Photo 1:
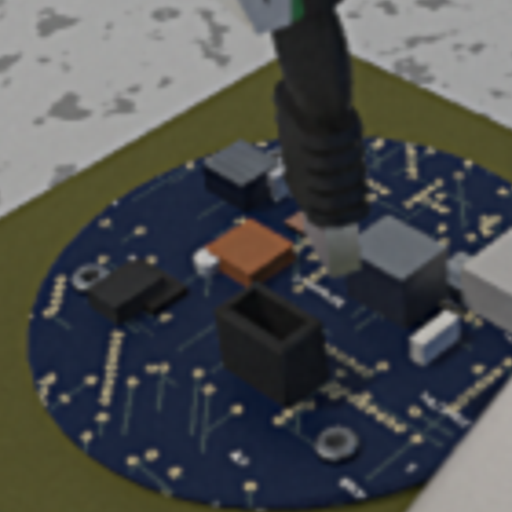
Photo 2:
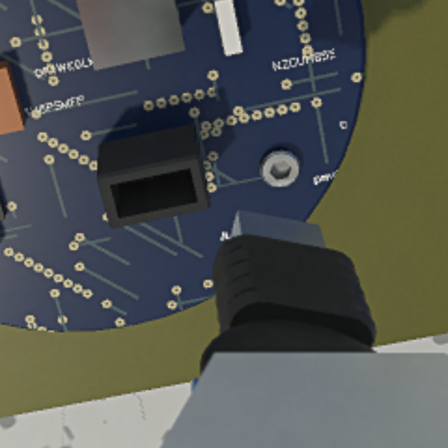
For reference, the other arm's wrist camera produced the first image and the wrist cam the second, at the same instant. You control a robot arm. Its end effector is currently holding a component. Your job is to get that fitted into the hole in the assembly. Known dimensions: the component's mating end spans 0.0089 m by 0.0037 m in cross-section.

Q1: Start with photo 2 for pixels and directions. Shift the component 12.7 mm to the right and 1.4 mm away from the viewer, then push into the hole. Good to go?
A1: Not yet. That move goes the wrong way. Twist the component 24 degrees anticlockwise, as seen from its tail end. Shift the component 12.7 mm to the left and 1.4 mm away from the viewer. Then push it straight in.
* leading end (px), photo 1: x=332, y=252
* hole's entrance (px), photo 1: x=267, y=314
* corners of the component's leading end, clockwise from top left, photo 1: x=306, y=236, x=334, y=228, x=360, y=269, x=331, y=278
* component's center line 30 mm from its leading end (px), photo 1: x=308, y=28
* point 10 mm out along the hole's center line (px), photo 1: x=259, y=252
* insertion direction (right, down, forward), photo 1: [0.05, 0.81, 0.58]
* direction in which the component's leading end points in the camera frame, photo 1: [0.06, 0.82, 0.57]
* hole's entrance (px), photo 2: x=154, y=193
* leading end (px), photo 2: x=273, y=231
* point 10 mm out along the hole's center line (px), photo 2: x=156, y=232
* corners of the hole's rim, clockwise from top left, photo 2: x=109, y=185, x=190, y=168, x=198, y=202, x=118, y=218
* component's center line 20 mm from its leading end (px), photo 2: x=298, y=336
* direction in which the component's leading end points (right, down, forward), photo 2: [0.02, -0.41, 0.91]
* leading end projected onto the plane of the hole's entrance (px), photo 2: x=257, y=167
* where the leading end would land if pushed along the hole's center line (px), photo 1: x=343, y=356
